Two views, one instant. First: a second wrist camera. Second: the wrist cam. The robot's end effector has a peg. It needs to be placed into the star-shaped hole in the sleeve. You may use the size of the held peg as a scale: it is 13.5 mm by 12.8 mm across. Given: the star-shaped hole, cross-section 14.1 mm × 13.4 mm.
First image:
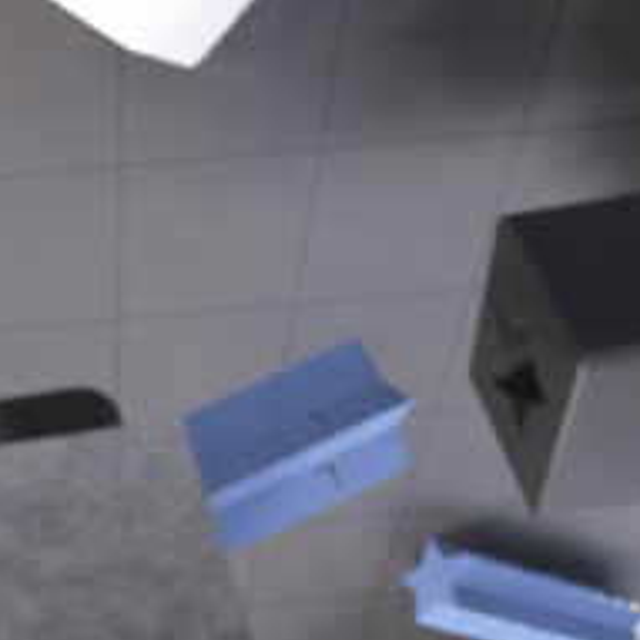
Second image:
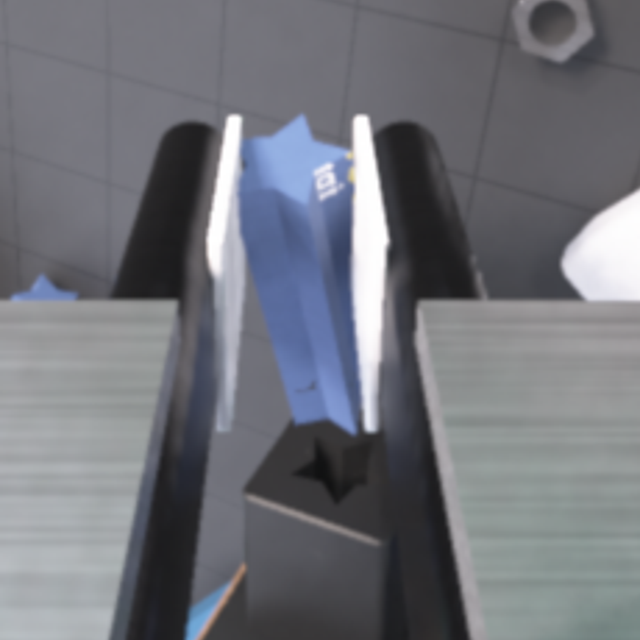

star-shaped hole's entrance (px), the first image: (516,369)
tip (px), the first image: (373,401)
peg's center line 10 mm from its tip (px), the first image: (284,443)
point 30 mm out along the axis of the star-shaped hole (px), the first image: (205,417)
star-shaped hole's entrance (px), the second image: (340,467)
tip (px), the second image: (336,392)
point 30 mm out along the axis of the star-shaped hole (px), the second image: (345,290)
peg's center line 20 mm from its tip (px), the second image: (316,304)
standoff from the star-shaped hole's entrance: 13.8 mm
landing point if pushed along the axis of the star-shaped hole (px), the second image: (334,469)
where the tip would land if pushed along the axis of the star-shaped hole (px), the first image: (518,379)
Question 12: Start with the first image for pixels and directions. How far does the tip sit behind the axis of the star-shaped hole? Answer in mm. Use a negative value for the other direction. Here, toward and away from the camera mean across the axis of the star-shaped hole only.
-0.1
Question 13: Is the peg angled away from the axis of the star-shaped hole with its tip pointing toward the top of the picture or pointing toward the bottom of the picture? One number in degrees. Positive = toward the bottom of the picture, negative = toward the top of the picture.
-15.2
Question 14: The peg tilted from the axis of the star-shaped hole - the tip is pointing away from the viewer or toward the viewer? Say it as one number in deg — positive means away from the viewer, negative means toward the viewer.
14.5
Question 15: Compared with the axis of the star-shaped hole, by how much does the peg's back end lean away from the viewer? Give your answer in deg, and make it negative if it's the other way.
-14.5
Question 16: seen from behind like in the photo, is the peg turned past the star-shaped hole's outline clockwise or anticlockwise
anticlockwise
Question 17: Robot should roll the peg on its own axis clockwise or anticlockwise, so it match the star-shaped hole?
clockwise
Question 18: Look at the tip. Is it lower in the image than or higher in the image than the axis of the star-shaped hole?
lower
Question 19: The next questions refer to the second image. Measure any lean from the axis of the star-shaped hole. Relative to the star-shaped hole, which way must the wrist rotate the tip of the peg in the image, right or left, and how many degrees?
Left, 7.6 degrees
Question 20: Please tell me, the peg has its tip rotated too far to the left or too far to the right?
Too far to the right.
